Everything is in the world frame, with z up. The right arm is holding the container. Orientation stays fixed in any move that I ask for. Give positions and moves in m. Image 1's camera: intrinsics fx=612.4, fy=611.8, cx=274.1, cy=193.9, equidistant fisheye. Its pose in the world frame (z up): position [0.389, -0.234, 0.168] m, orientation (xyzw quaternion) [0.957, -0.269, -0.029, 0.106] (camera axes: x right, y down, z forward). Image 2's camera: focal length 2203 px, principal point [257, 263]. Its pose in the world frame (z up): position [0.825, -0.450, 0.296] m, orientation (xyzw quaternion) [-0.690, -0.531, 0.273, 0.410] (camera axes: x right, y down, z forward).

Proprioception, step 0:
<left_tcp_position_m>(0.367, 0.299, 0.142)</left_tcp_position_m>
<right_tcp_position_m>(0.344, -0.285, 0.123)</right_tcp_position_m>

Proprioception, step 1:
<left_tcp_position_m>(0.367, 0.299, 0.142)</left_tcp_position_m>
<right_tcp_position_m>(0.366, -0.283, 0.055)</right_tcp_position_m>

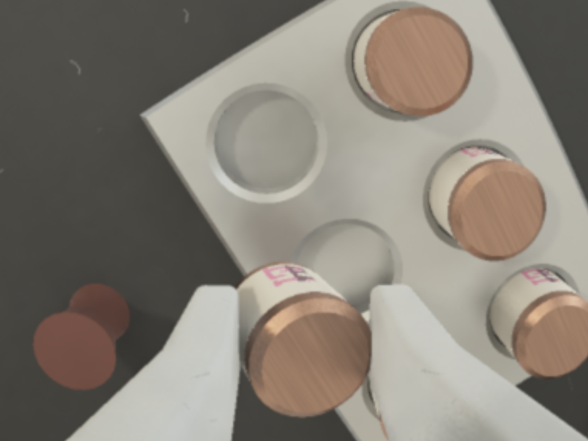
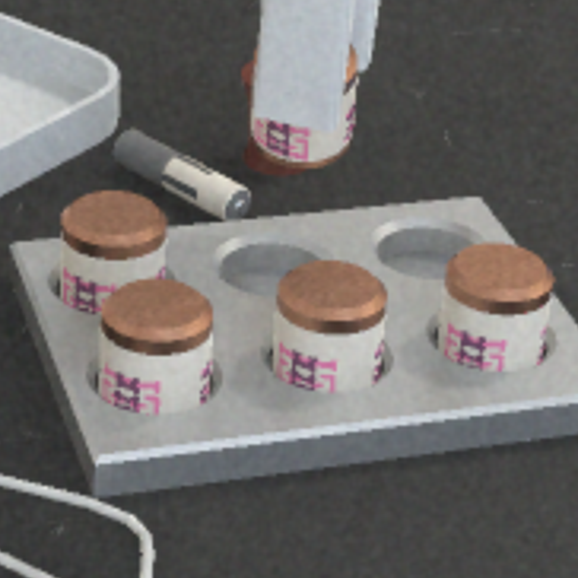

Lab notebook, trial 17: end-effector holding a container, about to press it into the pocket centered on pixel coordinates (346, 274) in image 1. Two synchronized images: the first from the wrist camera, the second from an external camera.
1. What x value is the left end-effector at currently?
0.367 m
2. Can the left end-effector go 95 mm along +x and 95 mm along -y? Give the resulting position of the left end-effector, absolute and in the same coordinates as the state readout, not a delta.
(0.462, 0.204, 0.142)
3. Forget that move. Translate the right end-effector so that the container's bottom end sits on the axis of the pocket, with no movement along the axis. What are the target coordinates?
(0.382, -0.293, 0.055)
